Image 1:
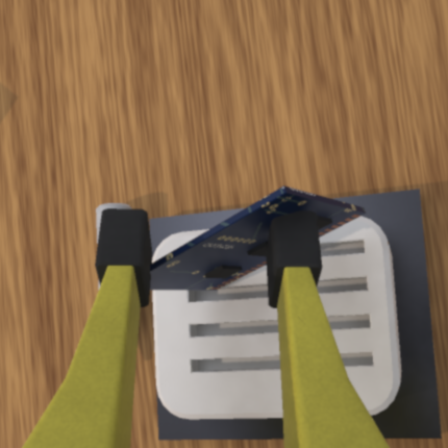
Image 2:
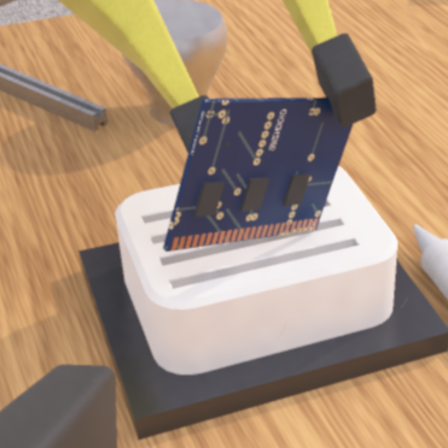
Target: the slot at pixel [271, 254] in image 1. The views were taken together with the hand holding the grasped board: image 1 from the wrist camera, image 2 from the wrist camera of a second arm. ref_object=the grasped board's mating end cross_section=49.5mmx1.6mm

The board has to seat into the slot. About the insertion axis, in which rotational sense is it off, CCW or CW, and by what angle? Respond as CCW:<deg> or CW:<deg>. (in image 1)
CCW:18
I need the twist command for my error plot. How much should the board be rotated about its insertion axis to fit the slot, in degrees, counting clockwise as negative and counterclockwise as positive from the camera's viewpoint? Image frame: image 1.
-18°
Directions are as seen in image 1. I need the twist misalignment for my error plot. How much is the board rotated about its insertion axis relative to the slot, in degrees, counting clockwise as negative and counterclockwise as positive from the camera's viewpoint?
18°
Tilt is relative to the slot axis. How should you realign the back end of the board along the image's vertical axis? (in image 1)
Tilt it up
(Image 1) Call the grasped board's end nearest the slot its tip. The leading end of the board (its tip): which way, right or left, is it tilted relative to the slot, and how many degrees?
Right, 18°
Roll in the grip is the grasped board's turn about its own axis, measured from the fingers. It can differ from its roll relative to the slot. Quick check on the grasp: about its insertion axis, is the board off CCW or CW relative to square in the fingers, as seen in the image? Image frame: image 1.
CCW
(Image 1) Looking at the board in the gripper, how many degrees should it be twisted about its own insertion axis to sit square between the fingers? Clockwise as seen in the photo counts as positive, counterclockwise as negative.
23°
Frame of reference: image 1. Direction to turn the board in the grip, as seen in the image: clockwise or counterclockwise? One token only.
clockwise
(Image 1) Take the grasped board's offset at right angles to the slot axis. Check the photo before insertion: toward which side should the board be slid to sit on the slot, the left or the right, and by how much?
The left, 6 mm
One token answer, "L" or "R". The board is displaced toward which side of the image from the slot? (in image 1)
R
